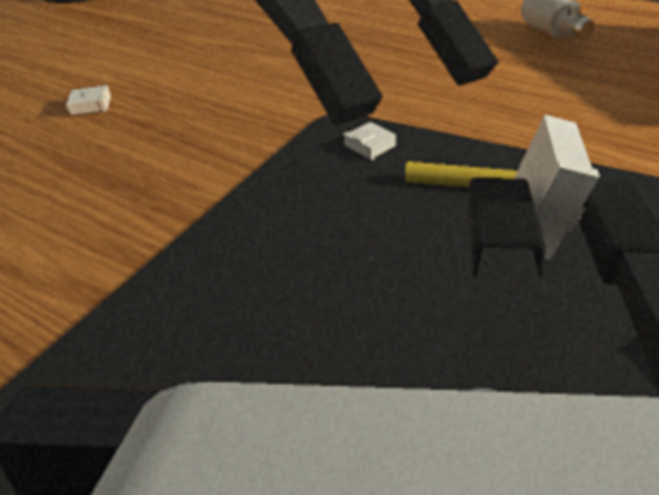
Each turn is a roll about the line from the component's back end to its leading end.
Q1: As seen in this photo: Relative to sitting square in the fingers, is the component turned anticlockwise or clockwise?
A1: clockwise
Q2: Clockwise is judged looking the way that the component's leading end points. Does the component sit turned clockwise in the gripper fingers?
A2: yes
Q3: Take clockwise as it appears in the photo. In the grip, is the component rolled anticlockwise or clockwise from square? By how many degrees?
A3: clockwise, 14.8 degrees
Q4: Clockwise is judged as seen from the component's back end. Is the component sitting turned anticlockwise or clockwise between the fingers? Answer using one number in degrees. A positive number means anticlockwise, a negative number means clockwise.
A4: -14.8
